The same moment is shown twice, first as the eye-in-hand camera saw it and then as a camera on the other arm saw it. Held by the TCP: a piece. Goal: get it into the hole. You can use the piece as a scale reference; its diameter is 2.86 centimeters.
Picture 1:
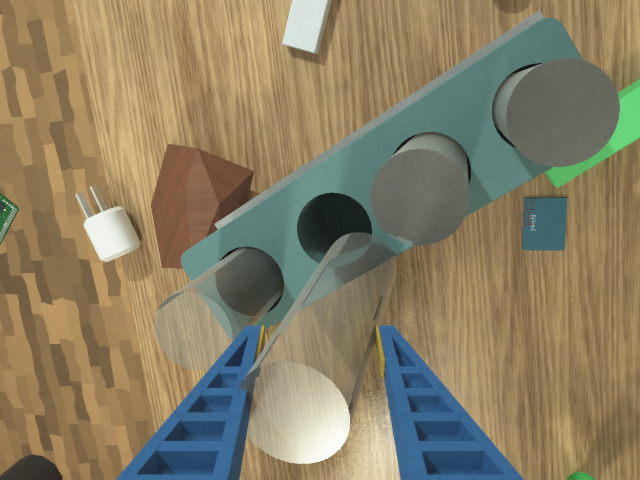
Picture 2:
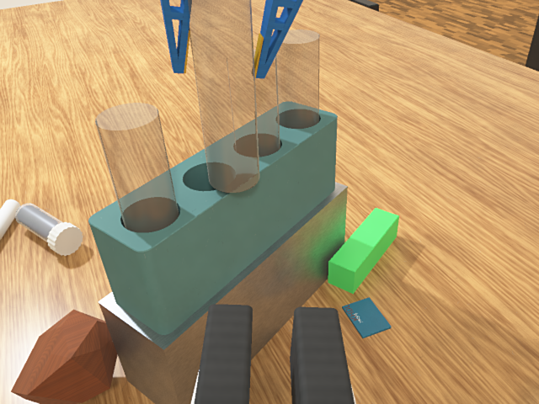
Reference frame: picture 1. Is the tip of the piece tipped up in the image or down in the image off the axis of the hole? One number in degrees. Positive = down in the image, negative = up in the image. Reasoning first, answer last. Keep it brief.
Tip at (361, 265)
50 mm back along its center line: (335, 319)
If it were straight, that would be at (336, 308)
The difference has a component of 11.4 px down in the image
At about 2.92 px/mm, that's 11.4 / 2.92 = 3.9 mm
Its back end leans asin(3.9 / 50) = 4° that way, so its tip points up in the image
Final answer: -4
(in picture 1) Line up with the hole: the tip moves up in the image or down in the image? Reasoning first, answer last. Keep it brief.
Tip at (361, 265), hole at (333, 230)
Gap along the axis ≈ 3.3 mm
Pushed straight in, it lands at (362, 263)
Its miss has a component of 30.9 px down in the image
Scale that way ≈ 2.39 px/mm
Offset = 30.9 / 2.39 = 12.9 mm
Final answer: Up
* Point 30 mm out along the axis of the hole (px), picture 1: (316, 249)
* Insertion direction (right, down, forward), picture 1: [0.23, -0.24, 0.95]
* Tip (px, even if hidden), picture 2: (234, 178)
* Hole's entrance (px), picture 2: (209, 176)
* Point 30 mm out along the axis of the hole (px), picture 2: (202, 129)
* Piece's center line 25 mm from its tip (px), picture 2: (230, 140)
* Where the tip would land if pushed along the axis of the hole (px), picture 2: (234, 183)
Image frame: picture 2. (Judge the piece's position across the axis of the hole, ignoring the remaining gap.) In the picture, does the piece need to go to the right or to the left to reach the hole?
It needs to go to the left.
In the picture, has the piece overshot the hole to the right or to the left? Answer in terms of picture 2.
It has overshot to the right.
